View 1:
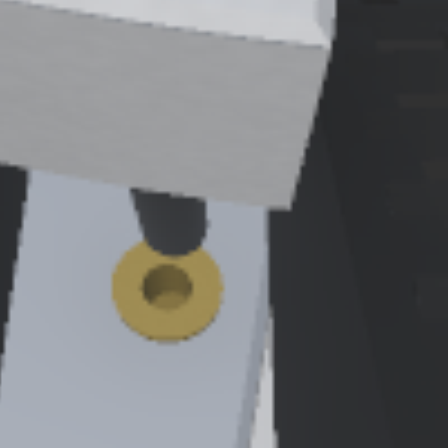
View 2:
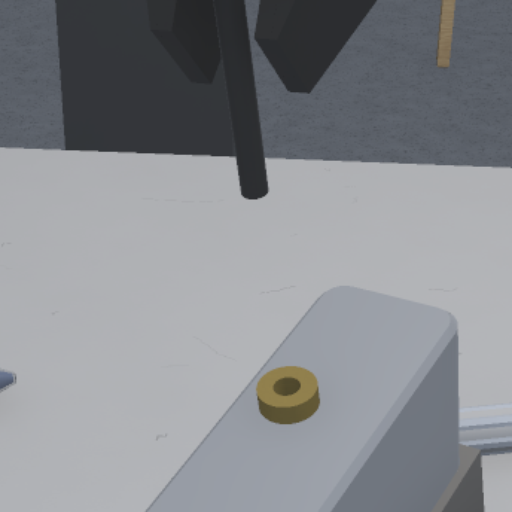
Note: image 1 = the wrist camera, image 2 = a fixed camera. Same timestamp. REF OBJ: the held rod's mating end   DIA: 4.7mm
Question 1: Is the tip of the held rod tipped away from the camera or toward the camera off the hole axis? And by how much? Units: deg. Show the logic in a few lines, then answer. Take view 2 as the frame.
If it were straight, the held rod would be seen about 57° from end-on
It's seen about 55° from end-on
Its back end leans 57 - 55 = 2° toward the camera, so its tip points away from the camera
Answer: away, 2°
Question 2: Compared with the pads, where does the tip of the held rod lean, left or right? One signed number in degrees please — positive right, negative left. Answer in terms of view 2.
-1
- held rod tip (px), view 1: [174, 226]
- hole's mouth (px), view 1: [167, 287]
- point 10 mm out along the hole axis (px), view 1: [164, 275]
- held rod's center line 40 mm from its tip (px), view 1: [142, 22]
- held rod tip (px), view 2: [254, 191]
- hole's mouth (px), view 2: [286, 386]
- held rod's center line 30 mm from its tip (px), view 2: [232, 25]
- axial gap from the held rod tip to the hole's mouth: 42.9 mm
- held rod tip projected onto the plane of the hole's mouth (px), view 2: [281, 382]
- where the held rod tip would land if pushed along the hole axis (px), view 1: [180, 295]
